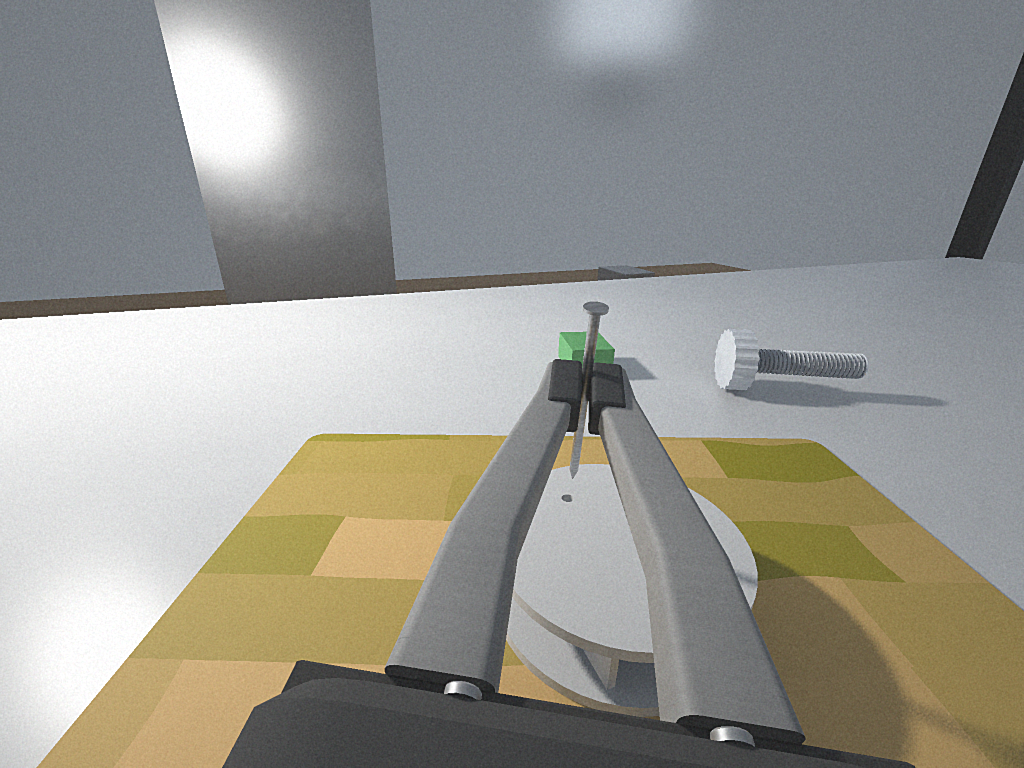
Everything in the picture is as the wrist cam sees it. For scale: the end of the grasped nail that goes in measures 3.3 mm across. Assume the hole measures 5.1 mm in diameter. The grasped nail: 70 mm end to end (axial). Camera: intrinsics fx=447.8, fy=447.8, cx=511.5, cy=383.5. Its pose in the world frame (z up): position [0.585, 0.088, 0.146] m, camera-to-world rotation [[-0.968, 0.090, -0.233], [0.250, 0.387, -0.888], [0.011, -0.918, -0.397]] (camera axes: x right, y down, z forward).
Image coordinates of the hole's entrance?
(567, 498)
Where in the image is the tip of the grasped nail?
(572, 478)
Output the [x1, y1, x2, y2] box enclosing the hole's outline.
[561, 494, 573, 502]
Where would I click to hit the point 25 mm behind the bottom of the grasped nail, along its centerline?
(579, 428)
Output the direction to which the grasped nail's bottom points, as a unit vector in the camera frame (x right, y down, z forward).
[-0.02, 0.82, 0.57]
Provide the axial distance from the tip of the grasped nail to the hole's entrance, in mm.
18.0
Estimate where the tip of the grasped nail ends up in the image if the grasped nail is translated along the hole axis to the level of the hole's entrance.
(569, 516)
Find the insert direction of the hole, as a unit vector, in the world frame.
[0.00, 0.00, -1.00]
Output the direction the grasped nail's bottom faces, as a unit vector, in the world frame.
[-0.04, -0.20, -0.98]
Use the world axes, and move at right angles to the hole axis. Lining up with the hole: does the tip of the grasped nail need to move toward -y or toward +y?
-y
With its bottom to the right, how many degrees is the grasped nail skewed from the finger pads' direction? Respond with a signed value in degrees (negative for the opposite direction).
0
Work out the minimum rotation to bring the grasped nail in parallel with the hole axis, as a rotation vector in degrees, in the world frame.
[11, -3, 0]
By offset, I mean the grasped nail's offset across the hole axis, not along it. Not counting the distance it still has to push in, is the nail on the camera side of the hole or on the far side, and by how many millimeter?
On the camera side, 11.5 mm.
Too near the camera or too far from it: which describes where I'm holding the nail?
Too near the camera.
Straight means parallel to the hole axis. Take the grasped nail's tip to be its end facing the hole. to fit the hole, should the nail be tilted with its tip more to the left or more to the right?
right
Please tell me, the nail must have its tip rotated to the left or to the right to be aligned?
To the right.
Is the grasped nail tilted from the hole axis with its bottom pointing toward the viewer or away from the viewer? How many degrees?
11 degrees away
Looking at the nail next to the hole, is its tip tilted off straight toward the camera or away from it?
Its tip is tilted off away from the camera.
